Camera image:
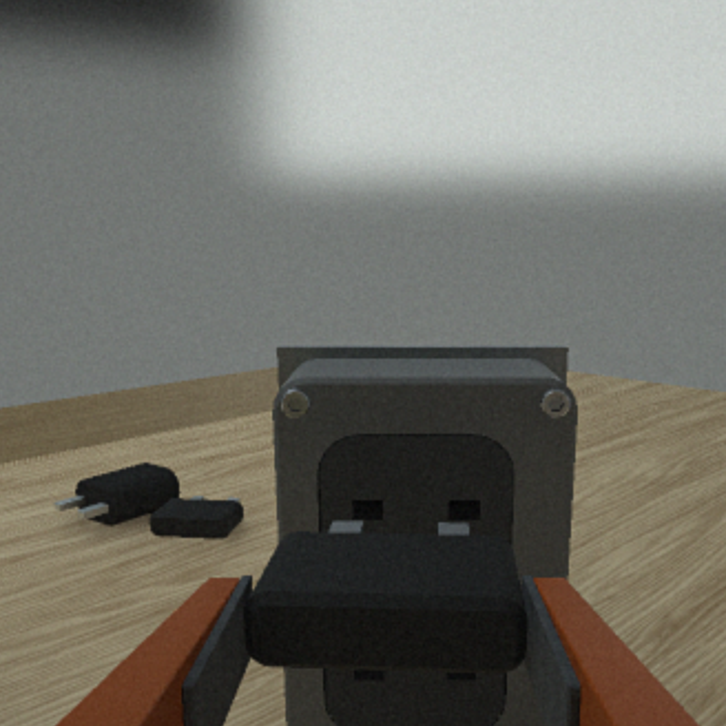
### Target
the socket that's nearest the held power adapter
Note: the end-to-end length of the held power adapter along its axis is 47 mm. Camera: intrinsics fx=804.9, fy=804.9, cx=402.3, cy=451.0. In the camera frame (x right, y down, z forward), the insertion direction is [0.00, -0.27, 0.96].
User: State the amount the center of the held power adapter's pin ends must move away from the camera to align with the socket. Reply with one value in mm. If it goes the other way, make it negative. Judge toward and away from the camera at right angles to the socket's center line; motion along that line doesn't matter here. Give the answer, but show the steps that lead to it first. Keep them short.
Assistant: Tip at (400, 530), socket at (415, 510)
Gap along the axis ≈ 13.8 mm
Pushed straight in, it lands at (400, 508)
Its miss has a component of 2.1 px toward the camera
Scale that way ≈ 4.17 px/mm
Offset = 2.1 / 4.17 = 0.5 mm
Answer: 0.5
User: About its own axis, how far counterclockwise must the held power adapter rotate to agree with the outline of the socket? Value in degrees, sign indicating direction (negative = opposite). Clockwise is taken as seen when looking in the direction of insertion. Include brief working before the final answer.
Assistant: Across its tip, its midline runs from (333, 528) to (468, 531)
Matched to the socket, that would run from (333, 528) to (468, 531)
So it's rolled about 0°
Answer: 0
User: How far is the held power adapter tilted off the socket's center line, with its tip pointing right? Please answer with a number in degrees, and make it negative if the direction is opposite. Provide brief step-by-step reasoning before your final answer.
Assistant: Tip at (400, 530)
30 mm back along its center line: (390, 591)
If it were straight, that would be at (400, 592)
The difference has a component of 9.4 px left
At about 5.74 px/mm, that's 9.4 / 5.74 = 1.6 mm
Its rear end leans asin(1.6 / 30) = 3° that way, so its tip points right
Answer: 3
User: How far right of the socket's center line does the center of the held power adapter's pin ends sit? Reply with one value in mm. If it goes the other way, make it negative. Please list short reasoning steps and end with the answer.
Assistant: Tip at (400, 530), socket at (415, 510)
Gap along the axis ≈ 13.8 mm
Pushed straight in, it lands at (400, 508)
Its miss has a component of 15.0 px left
Scale that way ≈ 4.41 px/mm
Offset = 15.0 / 4.41 = 3.4 mm
Answer: -3.4
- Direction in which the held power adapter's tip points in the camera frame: [0.05, -0.26, 0.96]
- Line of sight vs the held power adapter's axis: 21°
